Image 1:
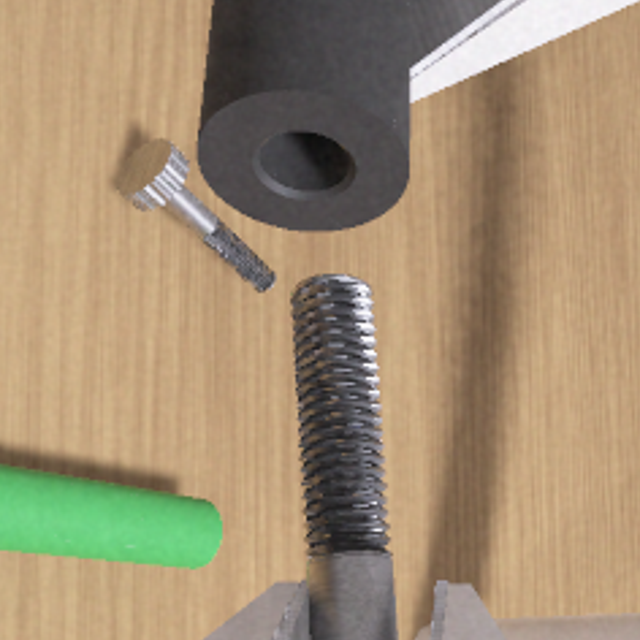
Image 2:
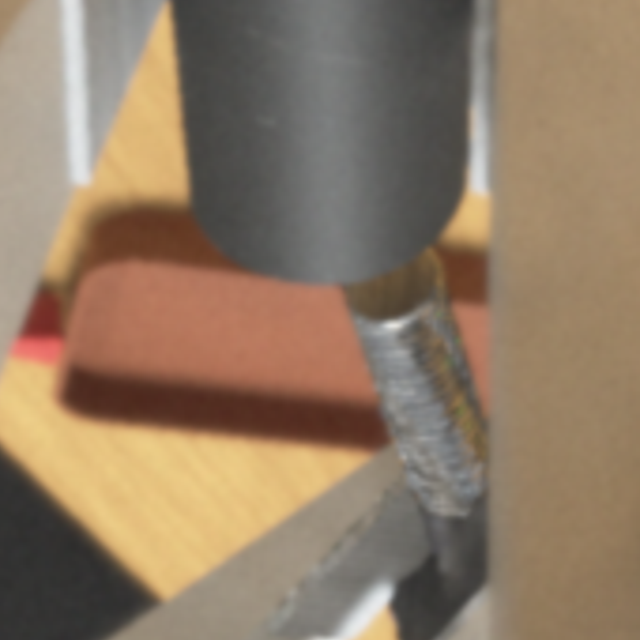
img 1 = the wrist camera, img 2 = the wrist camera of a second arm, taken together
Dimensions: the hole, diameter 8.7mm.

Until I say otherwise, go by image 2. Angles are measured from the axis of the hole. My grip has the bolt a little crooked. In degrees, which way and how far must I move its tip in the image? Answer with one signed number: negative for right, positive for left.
-11°
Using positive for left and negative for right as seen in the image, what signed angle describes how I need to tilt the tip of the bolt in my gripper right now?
-11°
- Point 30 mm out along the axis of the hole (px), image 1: [288, 442]
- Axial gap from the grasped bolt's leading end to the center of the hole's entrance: 11.8 mm
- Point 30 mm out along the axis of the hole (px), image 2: [338, 421]
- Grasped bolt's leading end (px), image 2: [391, 279]
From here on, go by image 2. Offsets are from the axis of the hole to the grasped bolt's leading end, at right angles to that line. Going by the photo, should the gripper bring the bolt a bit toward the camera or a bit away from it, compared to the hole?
A bit away from the camera, 0.6 mm.
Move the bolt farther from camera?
Yes
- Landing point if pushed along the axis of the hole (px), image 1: [335, 191]
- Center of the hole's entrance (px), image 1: [304, 167]
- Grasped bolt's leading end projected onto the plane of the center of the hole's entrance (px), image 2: [390, 171]
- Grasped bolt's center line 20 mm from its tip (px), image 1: [344, 492]
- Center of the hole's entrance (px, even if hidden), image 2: [329, 168]
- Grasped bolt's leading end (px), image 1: [331, 290]
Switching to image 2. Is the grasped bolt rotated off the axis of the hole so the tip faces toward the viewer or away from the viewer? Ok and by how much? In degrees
1° toward
